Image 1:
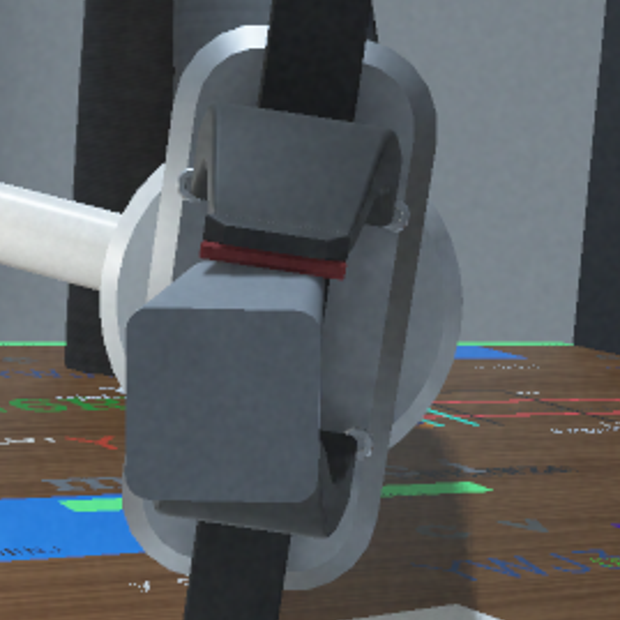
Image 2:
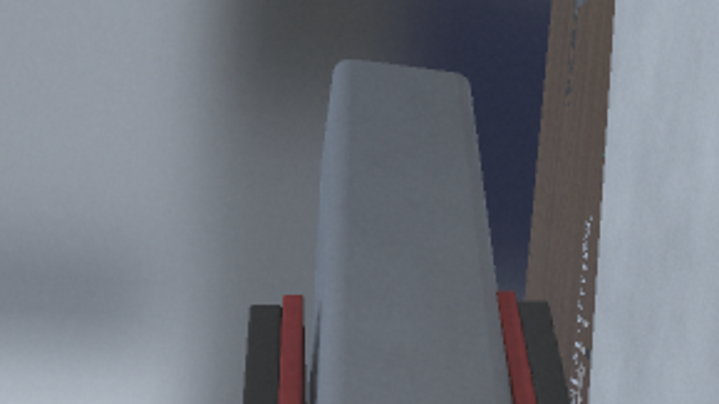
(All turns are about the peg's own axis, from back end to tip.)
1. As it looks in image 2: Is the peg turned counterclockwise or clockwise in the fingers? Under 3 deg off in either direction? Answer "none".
clockwise
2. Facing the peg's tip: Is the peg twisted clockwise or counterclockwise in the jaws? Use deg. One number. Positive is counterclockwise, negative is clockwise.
7
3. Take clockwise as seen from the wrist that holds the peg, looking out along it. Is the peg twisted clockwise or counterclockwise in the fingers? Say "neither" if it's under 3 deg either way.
clockwise
